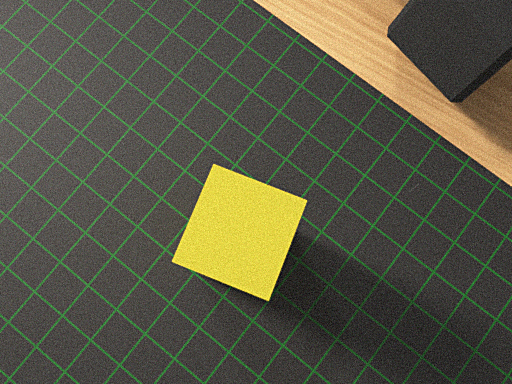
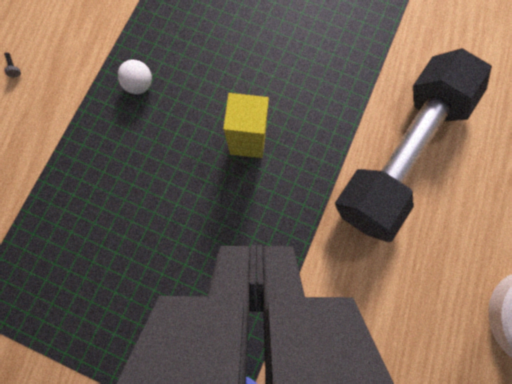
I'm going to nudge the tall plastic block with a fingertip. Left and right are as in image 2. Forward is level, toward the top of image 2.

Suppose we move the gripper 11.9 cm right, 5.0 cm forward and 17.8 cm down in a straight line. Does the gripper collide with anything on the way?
Yes.
